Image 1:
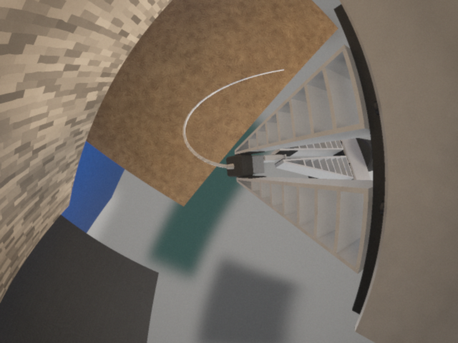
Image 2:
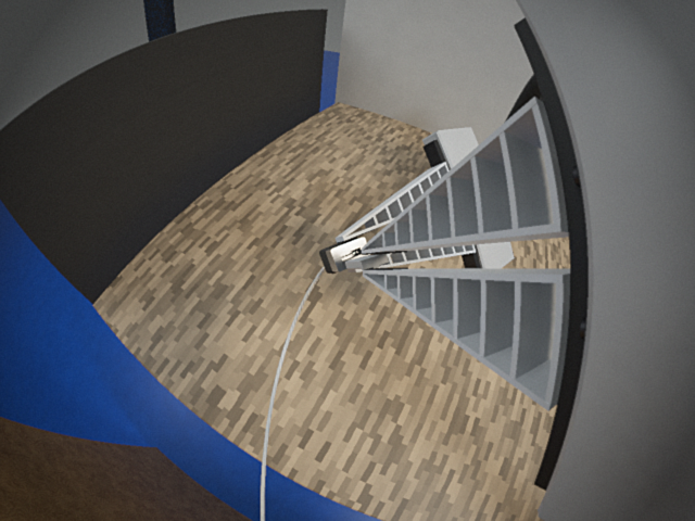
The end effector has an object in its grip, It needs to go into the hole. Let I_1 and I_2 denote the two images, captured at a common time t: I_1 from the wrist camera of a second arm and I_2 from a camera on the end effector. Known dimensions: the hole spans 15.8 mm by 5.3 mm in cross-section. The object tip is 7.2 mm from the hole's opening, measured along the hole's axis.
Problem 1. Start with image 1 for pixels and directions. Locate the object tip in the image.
(260, 159)
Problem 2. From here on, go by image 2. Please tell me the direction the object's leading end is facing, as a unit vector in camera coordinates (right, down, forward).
[-0.37, 0.01, 0.93]
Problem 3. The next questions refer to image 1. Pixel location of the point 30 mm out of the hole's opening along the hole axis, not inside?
(279, 163)
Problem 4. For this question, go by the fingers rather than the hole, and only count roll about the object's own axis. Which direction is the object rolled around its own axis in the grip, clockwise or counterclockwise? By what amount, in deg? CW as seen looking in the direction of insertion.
counterclockwise, 13°
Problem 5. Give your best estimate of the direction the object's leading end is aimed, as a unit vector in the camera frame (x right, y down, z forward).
[-0.90, 0.08, -0.43]
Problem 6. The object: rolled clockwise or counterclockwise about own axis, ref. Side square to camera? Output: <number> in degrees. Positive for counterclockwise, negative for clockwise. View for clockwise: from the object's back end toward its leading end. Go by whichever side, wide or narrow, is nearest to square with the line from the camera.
-9
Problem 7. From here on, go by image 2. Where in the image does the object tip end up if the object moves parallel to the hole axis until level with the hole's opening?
(352, 262)
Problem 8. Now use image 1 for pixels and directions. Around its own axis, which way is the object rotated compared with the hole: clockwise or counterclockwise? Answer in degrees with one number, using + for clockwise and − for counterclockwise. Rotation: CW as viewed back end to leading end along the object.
6
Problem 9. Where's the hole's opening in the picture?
(255, 164)
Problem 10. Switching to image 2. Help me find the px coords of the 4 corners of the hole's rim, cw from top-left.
(340, 254), (360, 246), (362, 254), (342, 262)
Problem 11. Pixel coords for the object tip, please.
(356, 262)
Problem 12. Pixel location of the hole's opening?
(351, 254)
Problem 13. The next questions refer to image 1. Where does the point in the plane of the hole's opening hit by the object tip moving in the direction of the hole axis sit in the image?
(254, 159)
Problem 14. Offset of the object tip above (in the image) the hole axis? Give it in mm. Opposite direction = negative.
5.1
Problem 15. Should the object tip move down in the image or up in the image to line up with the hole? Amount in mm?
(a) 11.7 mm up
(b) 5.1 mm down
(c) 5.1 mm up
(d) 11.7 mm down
b
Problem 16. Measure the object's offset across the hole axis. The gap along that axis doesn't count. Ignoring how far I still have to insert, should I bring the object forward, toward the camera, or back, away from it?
I should bring it forward.
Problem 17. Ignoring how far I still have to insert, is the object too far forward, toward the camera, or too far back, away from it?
It's too far back.
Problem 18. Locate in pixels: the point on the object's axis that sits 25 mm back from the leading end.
(280, 158)
